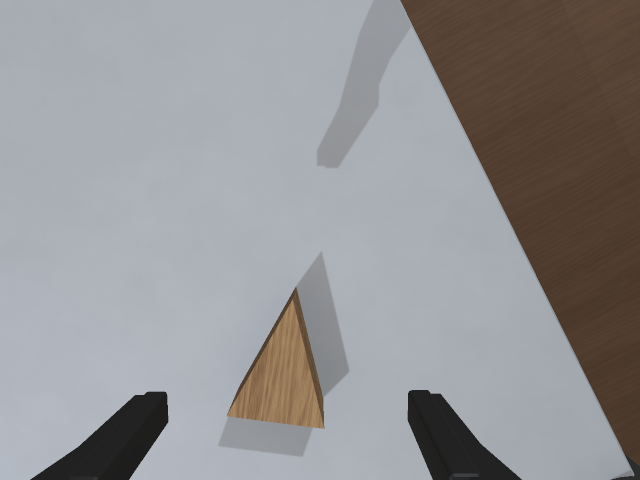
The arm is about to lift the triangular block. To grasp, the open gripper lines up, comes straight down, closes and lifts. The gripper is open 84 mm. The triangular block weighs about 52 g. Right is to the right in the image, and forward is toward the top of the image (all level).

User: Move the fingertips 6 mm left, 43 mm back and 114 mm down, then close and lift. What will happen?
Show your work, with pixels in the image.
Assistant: Open fingertips: [233, 367] and [353, 366]
Their height above the table: 9 mm
Way in: clear.
The fingers overlap it by 26 mm from their tips.
Width at the pads: 46 mm
Once gripped, the pads press on it about 20° from head-on.
Weight: about 52 g
Center of mass: [283, 369], 3 mm horizontally from the middle of where it's gripped
The pads can hold that.
Answer: It's held firmly, and lifts cleanly.
